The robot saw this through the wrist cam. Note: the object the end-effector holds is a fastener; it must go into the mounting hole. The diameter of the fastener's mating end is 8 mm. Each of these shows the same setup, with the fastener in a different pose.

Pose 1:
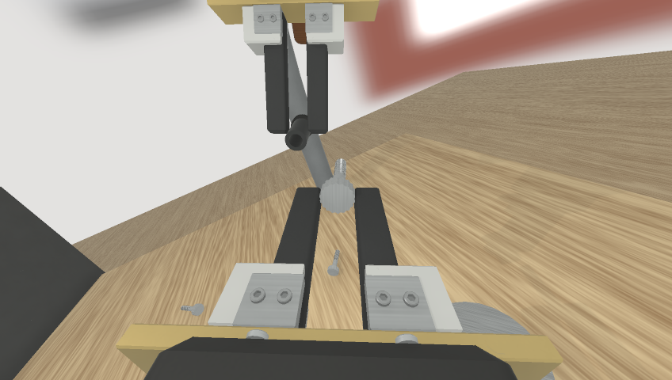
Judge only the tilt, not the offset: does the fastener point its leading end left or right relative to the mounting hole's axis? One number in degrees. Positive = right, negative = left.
3
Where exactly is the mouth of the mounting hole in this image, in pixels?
(295, 140)
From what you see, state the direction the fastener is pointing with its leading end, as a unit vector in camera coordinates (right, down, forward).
[0.07, -0.51, 0.86]

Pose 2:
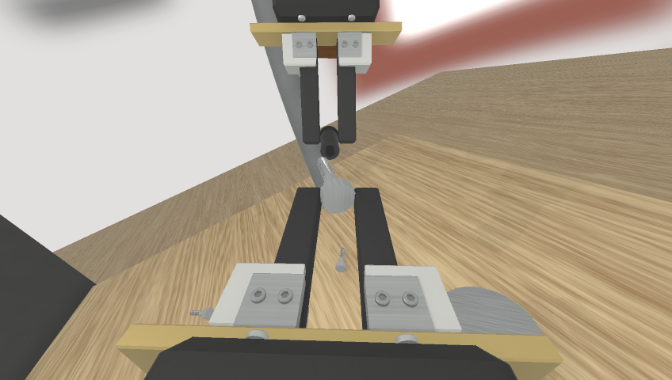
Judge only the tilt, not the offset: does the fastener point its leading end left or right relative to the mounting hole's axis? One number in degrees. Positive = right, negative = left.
-11
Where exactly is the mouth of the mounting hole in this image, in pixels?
(330, 151)
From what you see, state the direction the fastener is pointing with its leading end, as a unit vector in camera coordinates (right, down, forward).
[-0.23, -0.54, 0.81]

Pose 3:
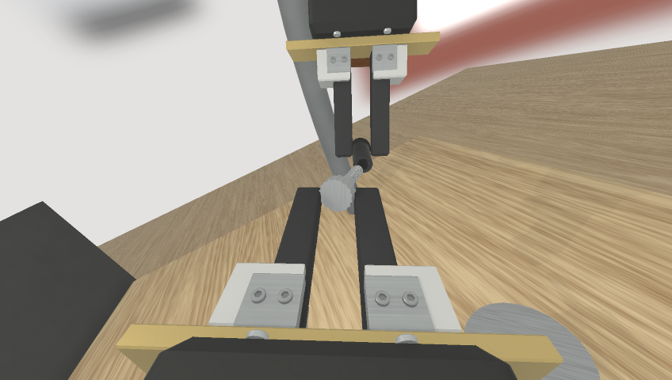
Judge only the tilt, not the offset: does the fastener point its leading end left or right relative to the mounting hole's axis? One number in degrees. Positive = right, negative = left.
17
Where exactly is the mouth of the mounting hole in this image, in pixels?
(362, 164)
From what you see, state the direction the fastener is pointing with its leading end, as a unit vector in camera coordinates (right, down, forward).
[0.35, -0.37, 0.86]

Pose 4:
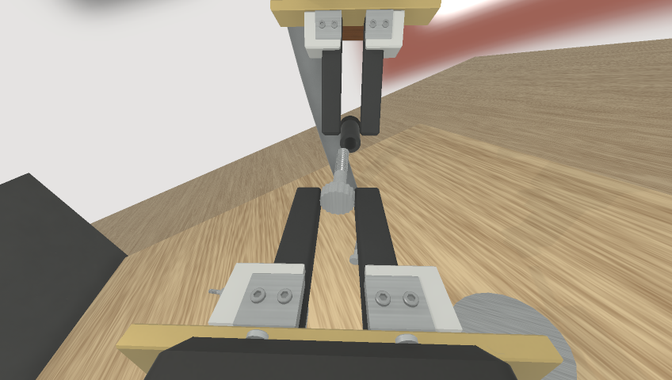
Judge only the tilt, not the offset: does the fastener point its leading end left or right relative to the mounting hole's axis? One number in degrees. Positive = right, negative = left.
3
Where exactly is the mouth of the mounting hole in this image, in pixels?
(350, 143)
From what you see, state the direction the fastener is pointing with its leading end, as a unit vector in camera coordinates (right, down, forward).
[0.10, -0.71, 0.70]

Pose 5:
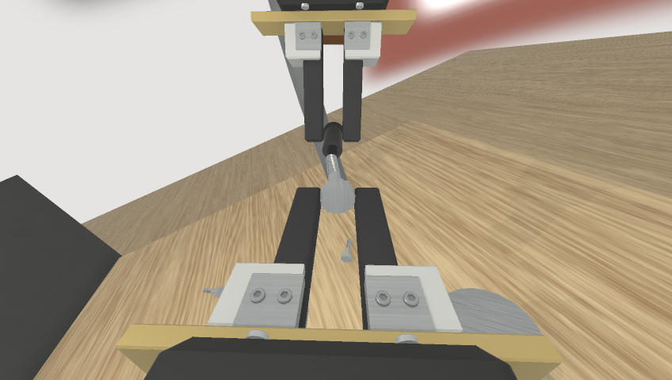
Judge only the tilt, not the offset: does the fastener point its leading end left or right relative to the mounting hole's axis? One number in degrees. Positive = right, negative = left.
-7
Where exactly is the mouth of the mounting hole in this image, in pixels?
(332, 150)
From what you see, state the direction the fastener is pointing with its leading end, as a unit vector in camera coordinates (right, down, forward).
[-0.09, -0.59, 0.80]

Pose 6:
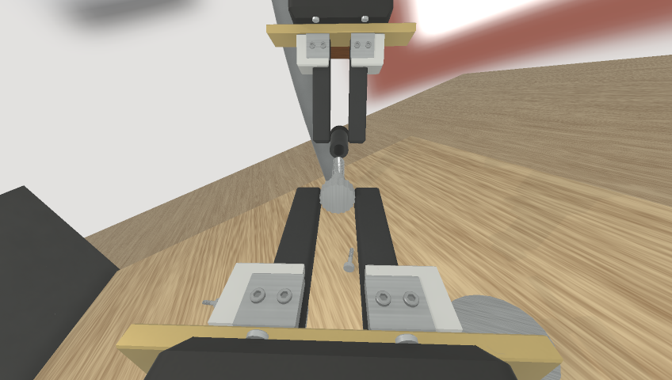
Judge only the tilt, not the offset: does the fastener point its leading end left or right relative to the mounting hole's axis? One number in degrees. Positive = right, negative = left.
0
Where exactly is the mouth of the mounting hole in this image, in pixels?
(338, 150)
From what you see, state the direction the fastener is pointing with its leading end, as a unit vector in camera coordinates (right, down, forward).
[0.03, -0.54, 0.84]

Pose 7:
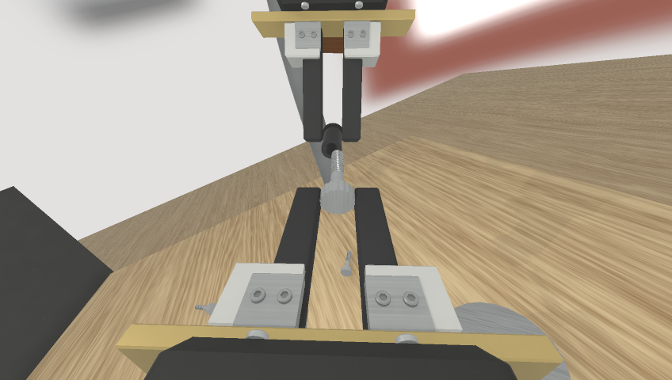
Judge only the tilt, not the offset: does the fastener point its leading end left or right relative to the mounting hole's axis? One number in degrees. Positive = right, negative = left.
-2
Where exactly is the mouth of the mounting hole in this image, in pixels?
(331, 149)
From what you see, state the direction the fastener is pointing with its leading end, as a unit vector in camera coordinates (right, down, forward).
[0.01, -0.67, 0.74]

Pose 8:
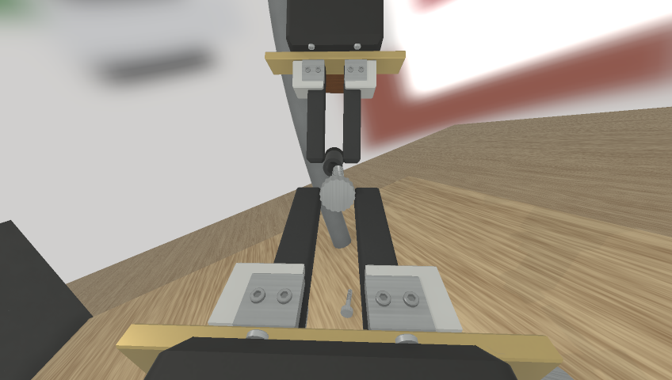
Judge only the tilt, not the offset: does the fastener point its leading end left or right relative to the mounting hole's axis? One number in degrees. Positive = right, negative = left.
-1
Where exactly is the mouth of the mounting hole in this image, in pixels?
(332, 167)
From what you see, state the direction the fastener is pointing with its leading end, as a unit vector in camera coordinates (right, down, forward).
[0.03, -0.37, 0.93]
